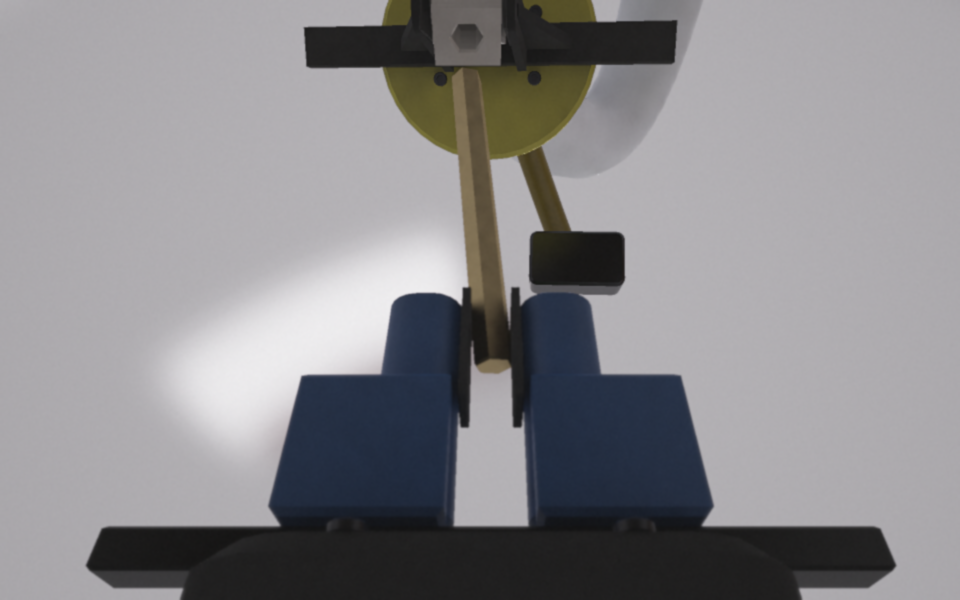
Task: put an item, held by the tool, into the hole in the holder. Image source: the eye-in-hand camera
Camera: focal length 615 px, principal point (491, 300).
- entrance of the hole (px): (467, 38)
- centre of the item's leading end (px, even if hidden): (466, 78)
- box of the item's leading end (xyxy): [454, 68, 478, 88]
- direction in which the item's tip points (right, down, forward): [-0.08, -0.84, 0.53]
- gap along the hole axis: 0.0098 m
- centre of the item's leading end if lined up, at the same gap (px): (466, 61)
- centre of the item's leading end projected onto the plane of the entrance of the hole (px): (467, 55)
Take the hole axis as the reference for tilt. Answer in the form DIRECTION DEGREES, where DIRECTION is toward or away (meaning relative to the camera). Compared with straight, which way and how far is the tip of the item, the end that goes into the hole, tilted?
toward 1.9
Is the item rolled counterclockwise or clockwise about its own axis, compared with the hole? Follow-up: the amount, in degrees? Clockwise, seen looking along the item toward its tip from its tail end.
15.9° clockwise
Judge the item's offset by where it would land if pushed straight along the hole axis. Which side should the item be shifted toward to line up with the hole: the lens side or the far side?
the lens side
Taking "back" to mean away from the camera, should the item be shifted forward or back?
forward
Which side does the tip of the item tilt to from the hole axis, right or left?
left
